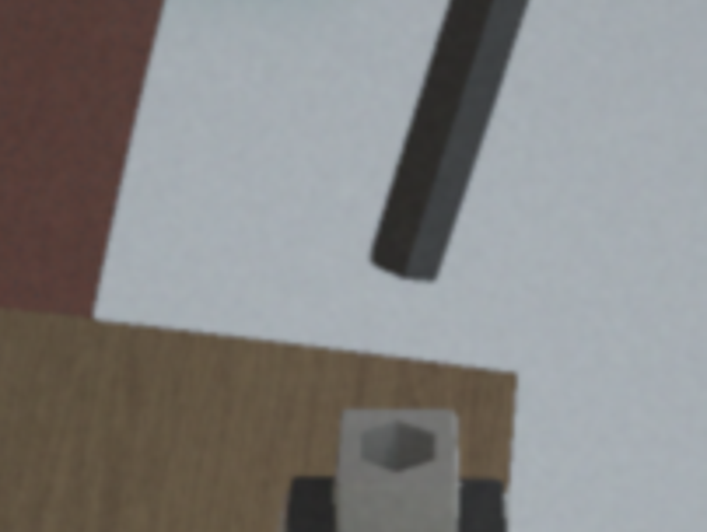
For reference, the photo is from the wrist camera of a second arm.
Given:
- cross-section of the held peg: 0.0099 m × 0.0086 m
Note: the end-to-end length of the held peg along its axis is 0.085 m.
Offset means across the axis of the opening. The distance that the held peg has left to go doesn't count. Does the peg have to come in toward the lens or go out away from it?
in
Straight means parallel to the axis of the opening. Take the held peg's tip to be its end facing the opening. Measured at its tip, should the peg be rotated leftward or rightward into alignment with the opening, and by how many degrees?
Rightward, 16°
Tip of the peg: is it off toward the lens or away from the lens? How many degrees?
Toward the lens, 13°
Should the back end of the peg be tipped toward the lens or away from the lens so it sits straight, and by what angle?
Toward the lens, 13°
